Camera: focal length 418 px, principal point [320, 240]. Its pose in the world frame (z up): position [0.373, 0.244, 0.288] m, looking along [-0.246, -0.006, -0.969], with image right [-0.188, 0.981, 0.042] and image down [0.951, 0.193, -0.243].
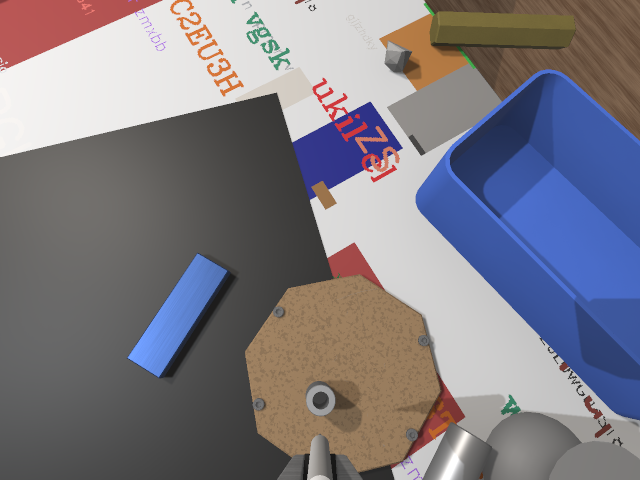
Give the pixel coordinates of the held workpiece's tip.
[319, 434]
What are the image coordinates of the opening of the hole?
[320, 400]
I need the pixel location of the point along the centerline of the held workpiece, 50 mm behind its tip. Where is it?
[319, 460]
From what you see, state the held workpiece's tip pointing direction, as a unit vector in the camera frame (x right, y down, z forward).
[0.00, 0.28, 0.96]
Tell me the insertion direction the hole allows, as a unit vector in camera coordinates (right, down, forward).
[-0.04, 0.24, 0.97]
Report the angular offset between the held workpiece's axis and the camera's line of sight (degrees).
9 deg
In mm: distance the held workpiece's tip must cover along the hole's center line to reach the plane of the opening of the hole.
Unclear when looking along the axis: roughly 39 to 64 mm. A look from the side would settle it.
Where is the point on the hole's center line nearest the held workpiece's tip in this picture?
[325, 413]
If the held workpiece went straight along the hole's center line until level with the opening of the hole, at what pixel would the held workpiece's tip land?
[316, 417]
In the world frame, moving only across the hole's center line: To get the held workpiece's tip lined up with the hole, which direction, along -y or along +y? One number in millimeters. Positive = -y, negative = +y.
-1
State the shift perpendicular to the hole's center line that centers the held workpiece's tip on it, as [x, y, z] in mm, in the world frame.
[-8.8, 0.7, 0.0]
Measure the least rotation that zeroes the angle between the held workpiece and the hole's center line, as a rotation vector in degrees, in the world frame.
[-3, 2, 0]
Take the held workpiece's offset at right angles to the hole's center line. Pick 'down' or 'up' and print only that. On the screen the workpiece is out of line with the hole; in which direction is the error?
down
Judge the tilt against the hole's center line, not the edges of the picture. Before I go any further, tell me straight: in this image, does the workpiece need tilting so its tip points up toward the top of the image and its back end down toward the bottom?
Yes
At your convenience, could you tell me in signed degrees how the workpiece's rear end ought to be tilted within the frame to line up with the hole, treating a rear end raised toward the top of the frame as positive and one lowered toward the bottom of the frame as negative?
-2°
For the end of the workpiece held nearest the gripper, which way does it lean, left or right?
left
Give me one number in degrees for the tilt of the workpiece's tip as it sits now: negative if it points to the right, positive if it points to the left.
-2°
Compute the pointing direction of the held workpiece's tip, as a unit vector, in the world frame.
[0.03, 0.05, -1.00]
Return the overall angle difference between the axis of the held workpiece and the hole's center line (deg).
3 deg
